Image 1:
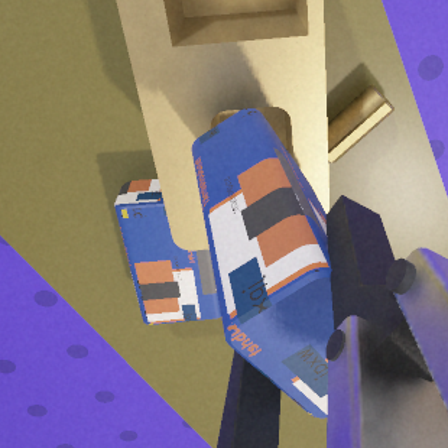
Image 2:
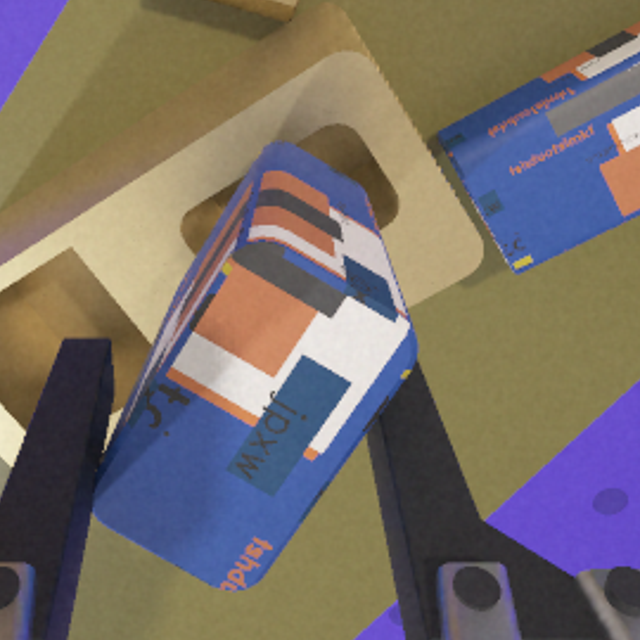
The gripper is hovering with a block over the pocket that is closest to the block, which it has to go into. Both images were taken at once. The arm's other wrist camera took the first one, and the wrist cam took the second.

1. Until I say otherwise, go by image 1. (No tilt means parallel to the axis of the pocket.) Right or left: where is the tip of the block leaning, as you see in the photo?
left

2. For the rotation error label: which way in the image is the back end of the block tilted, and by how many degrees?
Right, 9°

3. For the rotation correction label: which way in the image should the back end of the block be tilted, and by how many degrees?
Left, 9°

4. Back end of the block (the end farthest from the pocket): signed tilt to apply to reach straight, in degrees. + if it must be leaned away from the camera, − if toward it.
-2°

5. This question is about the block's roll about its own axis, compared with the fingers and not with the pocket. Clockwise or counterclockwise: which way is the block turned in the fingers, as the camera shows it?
clockwise

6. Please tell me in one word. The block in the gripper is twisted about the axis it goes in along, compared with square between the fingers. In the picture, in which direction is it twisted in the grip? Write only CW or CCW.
CW

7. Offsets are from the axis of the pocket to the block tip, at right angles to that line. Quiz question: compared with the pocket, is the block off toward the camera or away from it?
Toward it

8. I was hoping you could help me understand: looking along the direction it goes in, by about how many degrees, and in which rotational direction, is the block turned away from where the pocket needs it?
26° counterclockwise

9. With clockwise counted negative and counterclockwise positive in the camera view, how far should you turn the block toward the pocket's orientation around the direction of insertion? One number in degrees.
-26°

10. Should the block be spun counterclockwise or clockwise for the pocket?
Clockwise
